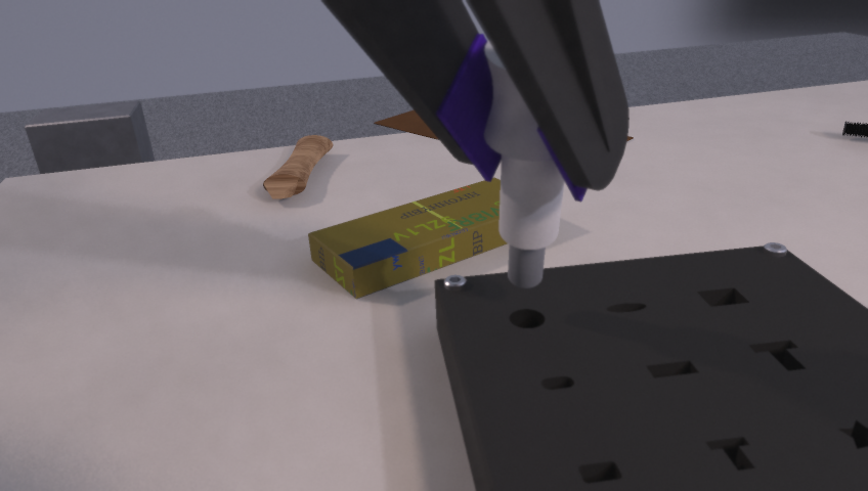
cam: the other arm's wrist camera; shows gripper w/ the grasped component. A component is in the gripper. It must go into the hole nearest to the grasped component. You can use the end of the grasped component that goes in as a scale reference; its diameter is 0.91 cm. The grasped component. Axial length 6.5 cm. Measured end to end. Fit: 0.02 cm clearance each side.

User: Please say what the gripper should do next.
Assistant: Tilt the component's top 2 deg left and 16 deg to the far side, pivoting on its leading end. Move the component 0.8 mm right and 3.7 mm to the near side. Then guide it straight in.
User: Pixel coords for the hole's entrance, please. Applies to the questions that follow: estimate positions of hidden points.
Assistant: (527, 318)
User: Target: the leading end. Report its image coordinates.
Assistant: (524, 276)
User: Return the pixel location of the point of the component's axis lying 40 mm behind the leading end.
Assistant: (534, 151)
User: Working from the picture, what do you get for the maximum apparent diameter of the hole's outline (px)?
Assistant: 36 px
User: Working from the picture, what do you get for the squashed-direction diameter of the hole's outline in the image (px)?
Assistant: 19 px
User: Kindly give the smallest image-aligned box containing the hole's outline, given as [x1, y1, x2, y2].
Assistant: [509, 309, 544, 328]
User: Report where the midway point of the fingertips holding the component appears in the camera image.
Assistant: (548, 153)
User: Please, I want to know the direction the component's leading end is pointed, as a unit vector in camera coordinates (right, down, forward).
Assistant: [0.04, 0.73, 0.69]
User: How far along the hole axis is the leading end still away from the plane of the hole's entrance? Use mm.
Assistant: 10.8 mm
